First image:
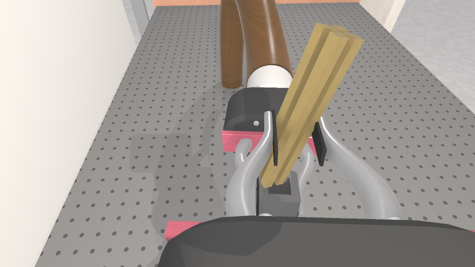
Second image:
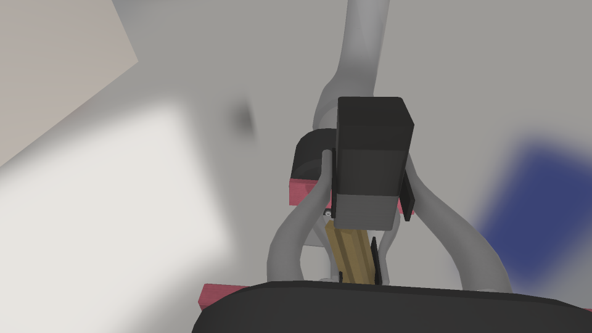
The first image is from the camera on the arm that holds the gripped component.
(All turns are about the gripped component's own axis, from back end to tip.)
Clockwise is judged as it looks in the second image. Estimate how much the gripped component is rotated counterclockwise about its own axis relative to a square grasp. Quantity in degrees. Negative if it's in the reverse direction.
-27.6
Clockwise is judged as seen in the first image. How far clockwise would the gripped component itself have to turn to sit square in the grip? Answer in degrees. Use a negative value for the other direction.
27.6
